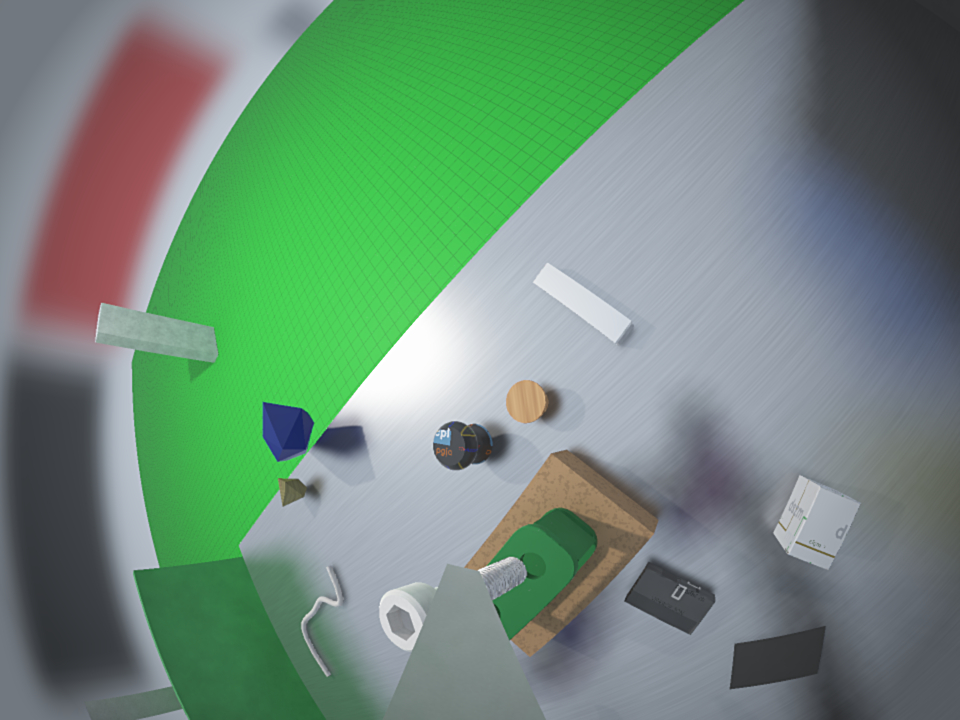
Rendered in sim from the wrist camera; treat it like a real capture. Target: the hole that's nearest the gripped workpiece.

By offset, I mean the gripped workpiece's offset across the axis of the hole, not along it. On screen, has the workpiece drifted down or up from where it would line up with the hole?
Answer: Up
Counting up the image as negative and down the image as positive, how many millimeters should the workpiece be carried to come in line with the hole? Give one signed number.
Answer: +6 mm
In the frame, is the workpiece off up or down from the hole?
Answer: up
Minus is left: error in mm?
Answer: 2 mm
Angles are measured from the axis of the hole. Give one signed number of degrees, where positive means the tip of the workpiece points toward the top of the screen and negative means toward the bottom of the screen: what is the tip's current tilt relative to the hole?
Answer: -3.7
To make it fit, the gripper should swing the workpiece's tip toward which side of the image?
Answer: Left
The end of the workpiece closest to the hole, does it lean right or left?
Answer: It leans right.
